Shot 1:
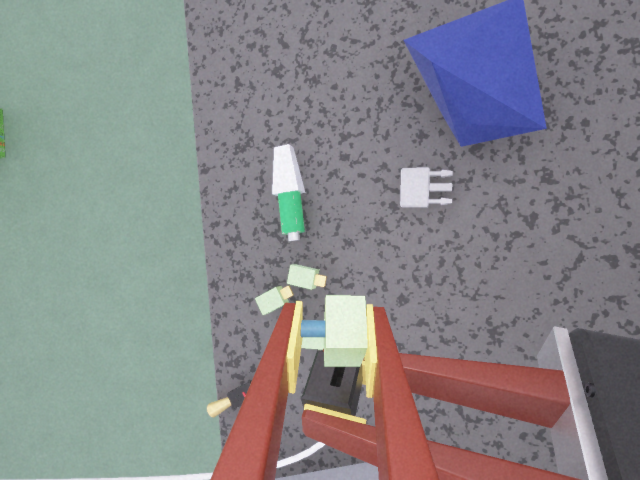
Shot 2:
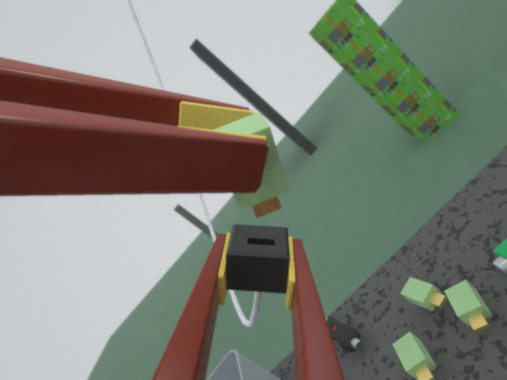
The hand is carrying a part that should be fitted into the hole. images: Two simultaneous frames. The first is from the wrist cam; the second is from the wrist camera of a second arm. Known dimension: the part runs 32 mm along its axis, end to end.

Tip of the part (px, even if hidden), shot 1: (340, 349)
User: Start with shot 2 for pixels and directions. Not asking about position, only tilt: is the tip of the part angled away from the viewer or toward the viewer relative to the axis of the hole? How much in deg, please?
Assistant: Away, 12°
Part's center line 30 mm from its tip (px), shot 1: (345, 322)
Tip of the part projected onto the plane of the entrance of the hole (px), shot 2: (265, 243)
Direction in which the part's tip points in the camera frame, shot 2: [0.30, 0.76, 0.57]
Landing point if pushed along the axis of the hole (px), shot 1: (342, 371)
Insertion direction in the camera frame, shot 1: [0.09, 0.79, 0.60]
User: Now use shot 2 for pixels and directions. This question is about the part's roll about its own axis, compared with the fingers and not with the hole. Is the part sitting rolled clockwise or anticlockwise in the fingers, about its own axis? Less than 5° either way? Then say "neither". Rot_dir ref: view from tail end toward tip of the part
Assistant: neither
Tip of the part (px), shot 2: (268, 210)
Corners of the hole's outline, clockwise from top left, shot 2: (248, 237), (274, 239), (274, 245), (247, 243)
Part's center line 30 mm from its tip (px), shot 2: (239, 133)
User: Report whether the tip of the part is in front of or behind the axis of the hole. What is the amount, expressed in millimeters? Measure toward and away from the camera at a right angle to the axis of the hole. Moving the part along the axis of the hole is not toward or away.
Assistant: In front, 1.3 mm
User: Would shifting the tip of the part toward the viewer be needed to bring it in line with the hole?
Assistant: No
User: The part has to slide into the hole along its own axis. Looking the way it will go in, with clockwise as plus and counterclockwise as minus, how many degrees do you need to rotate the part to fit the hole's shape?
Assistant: +15°
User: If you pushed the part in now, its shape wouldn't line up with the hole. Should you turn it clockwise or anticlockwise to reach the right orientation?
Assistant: Turn it clockwise.
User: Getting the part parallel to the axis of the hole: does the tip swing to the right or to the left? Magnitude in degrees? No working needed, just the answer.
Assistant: Left, 19°
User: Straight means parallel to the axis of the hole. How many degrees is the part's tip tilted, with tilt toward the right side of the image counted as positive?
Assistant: 19°
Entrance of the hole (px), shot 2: (261, 241)
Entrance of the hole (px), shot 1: (337, 374)
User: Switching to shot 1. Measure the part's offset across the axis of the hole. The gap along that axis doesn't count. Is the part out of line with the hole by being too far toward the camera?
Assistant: No
